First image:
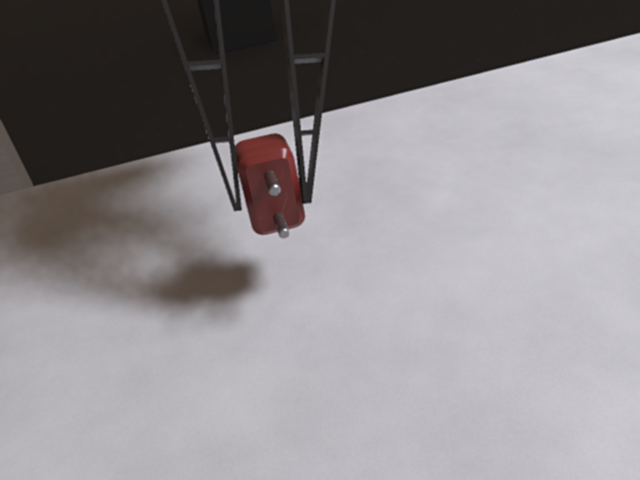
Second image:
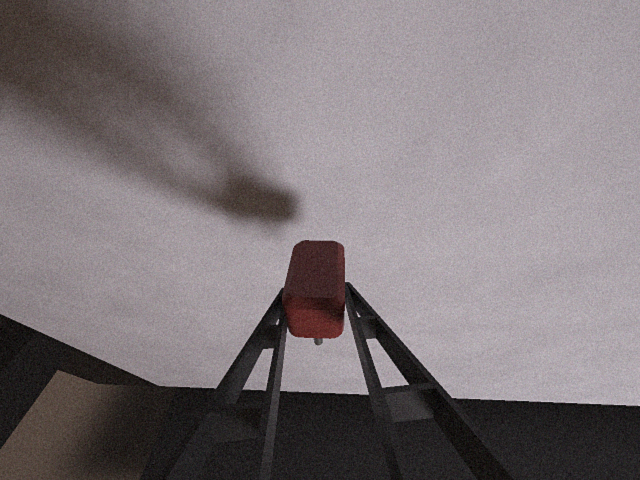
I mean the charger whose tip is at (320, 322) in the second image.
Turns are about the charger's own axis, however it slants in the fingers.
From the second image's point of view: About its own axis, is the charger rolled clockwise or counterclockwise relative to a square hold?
Clockwise

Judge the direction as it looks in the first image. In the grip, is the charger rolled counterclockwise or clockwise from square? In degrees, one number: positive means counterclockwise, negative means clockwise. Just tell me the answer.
8
